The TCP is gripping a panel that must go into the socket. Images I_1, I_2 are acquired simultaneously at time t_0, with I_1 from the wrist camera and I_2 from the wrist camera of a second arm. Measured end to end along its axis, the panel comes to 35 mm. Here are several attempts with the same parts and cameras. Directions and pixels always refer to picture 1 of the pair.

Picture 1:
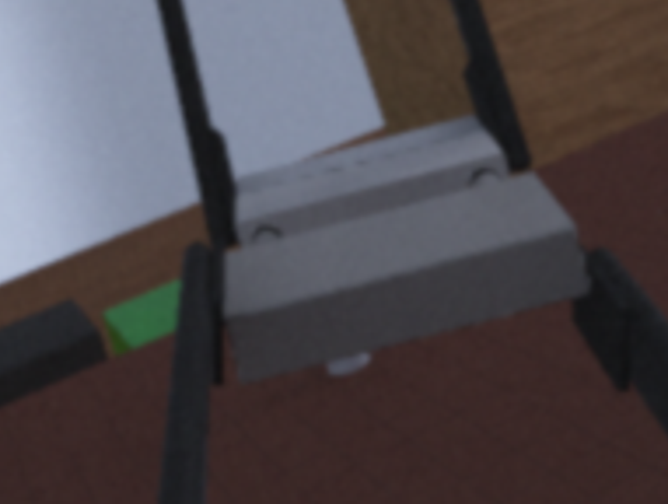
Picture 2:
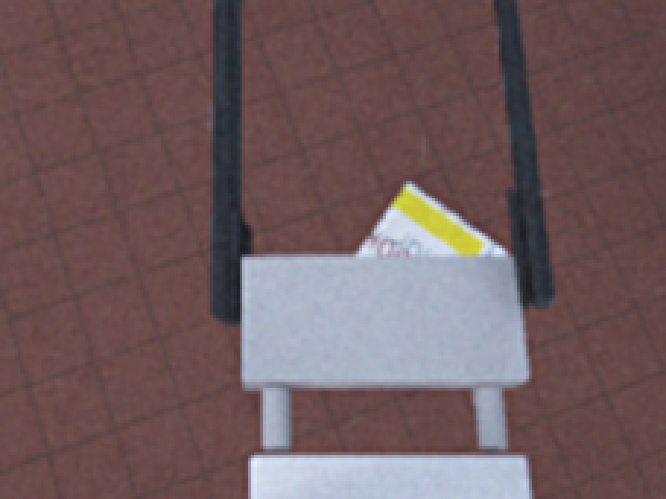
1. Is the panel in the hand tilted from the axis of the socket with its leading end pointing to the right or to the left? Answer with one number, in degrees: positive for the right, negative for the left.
0

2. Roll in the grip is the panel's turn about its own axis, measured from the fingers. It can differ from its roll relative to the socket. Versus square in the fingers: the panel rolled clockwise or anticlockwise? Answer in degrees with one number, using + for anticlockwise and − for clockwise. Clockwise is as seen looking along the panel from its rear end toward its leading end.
16

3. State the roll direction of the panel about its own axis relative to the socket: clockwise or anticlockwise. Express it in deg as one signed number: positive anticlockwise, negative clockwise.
0

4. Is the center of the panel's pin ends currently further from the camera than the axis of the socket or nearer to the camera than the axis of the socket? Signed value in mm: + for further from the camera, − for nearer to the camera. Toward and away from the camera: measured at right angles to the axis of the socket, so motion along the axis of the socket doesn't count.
0.0
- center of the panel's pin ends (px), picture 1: (376, 215)
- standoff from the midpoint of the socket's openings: 1.3 mm

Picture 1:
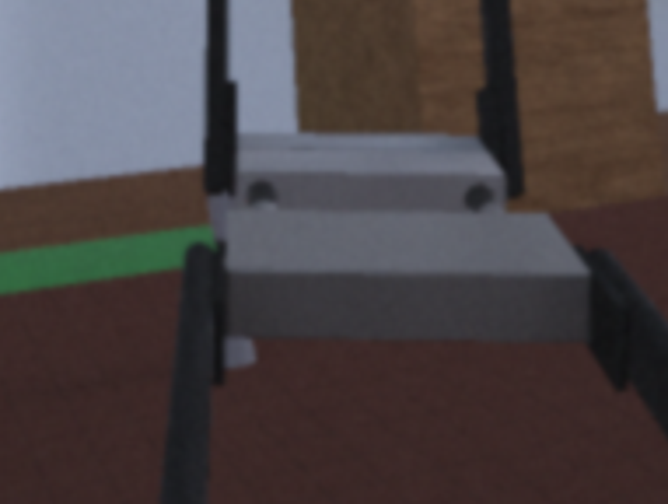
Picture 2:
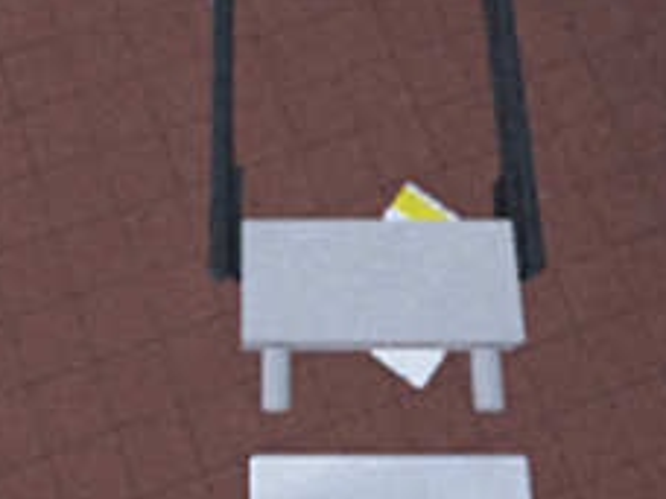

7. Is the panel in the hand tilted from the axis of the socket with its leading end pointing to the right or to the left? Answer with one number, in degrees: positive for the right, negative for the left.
0

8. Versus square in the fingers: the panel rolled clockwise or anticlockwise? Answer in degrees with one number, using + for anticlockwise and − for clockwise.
0

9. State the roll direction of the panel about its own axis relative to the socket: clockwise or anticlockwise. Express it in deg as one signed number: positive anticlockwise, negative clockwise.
0

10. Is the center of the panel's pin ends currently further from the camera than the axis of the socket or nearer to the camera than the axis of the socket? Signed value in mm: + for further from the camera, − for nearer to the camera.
0.0
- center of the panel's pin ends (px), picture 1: (376, 215)
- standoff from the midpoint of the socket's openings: 8.4 mm

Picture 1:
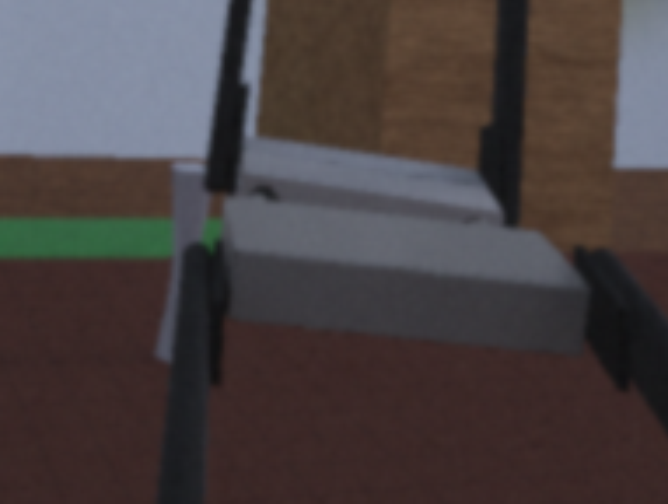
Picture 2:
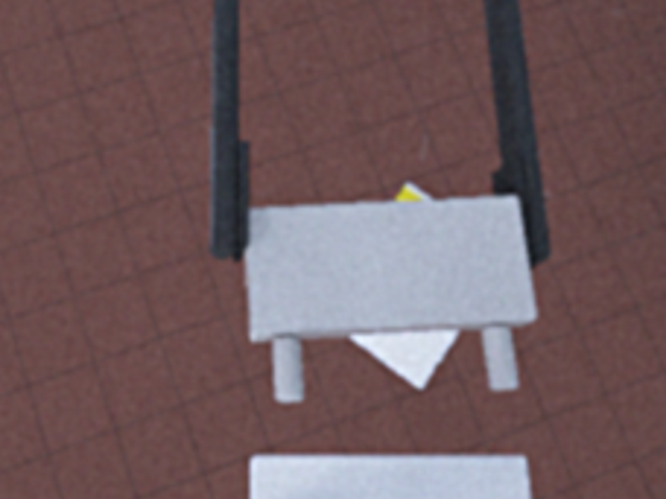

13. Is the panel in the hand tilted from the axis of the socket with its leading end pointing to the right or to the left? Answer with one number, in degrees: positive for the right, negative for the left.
-4

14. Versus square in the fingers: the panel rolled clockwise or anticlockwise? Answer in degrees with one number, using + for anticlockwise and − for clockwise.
-7

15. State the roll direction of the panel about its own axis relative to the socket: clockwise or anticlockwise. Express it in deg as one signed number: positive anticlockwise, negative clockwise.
1

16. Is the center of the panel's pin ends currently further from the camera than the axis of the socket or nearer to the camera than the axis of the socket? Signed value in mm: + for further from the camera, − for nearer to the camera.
-3.9
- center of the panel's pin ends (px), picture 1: (366, 220)
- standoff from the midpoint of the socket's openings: 10.7 mm

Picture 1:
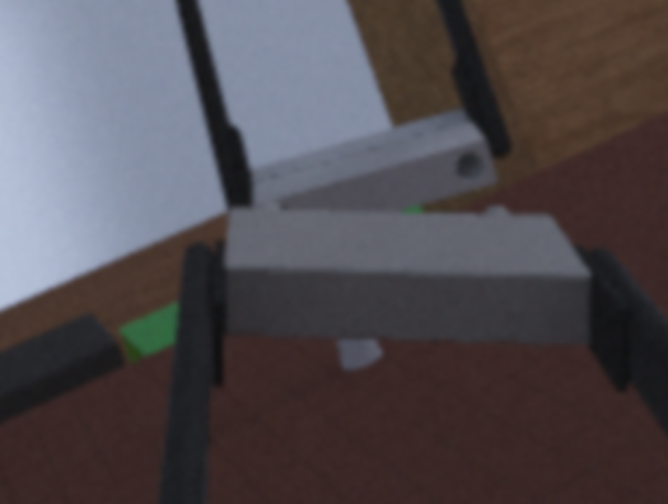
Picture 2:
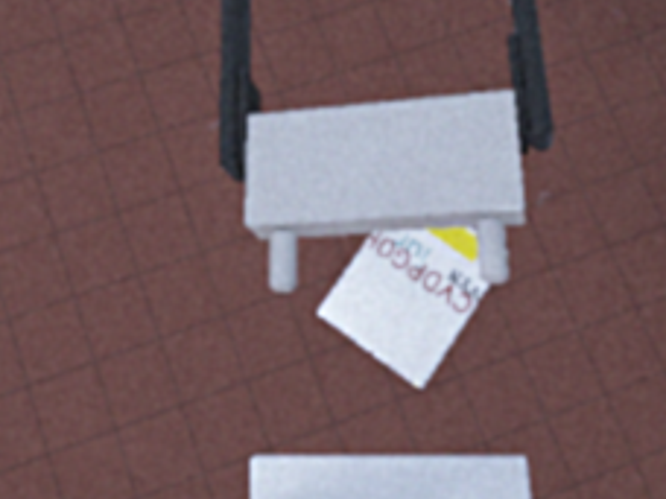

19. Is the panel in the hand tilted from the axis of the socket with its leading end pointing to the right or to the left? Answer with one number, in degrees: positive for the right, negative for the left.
1

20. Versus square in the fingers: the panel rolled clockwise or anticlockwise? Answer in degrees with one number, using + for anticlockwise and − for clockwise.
0

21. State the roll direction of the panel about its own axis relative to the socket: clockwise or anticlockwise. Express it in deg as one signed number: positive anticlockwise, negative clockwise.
-17

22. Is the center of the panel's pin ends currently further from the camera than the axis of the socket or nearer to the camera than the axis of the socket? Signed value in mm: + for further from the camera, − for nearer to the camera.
-7.0
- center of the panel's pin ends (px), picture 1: (381, 216)
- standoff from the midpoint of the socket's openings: 30.0 mm
